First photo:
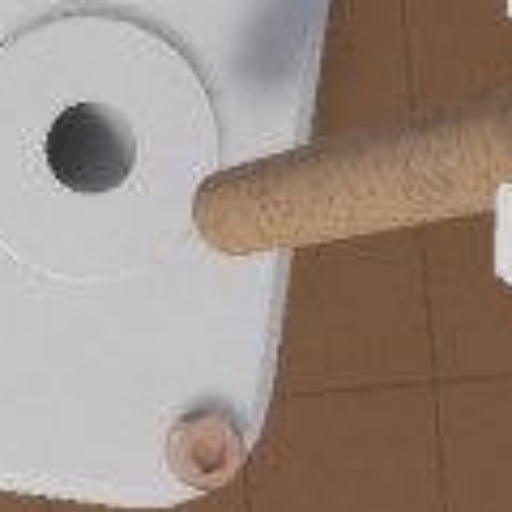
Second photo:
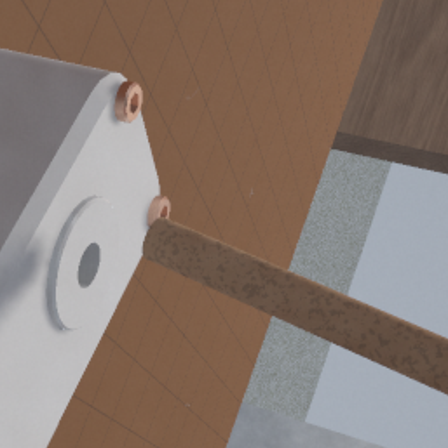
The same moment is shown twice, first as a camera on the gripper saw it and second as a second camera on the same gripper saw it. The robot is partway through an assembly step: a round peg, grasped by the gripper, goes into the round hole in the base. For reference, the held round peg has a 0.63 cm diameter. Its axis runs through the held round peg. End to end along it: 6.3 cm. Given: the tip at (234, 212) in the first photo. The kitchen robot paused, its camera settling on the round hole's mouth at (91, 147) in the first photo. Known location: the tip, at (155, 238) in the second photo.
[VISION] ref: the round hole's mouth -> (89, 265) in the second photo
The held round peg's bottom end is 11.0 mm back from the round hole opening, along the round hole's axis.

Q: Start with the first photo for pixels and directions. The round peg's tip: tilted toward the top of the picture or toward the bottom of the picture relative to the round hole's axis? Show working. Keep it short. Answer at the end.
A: Tip at (234, 212)
30 mm back along its center line: (418, 168)
If it were straight, that would be at (403, 253)
The difference has a component of 86.7 px toward the top of the picture
At about 17.45 px/mm, that's 86.7 / 17.45 = 5.0 mm
Its tail end leans asin(5.0 / 30) = 10° that way, so its tip points toward the bottom of the picture
Answer: down

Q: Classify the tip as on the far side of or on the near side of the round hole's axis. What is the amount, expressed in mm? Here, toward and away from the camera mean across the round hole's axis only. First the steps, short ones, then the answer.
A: The first photo: tip at (234, 212), round hole at (91, 147)
The second photo: tip at (155, 238), round hole at (89, 265)
Let g be the gap along the axis, d the offset away from the first photo's camera, and s the offset downward in the first photo
s ≈ 2.3 mm
In the first photo it looks 10.6 mm out along the axis: 0.26 g + 0.96 d - 0.03 s = 10.6
In the second photo it looks 7.7 mm out along the axis: 0.91 g - 0.35 d + 0.21 s = 7.7
Solving: g = 11.1 mm, d = 8.1 mm
Answer: 8.1 mm to the far side
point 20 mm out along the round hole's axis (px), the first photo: (170, 163)
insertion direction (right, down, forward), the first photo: [-0.11, 0.03, 0.99]
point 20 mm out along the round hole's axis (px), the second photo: (214, 301)
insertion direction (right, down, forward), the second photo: [-0.91, -0.28, 0.30]
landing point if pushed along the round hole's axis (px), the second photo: (84, 219)
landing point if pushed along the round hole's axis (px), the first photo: (186, 200)
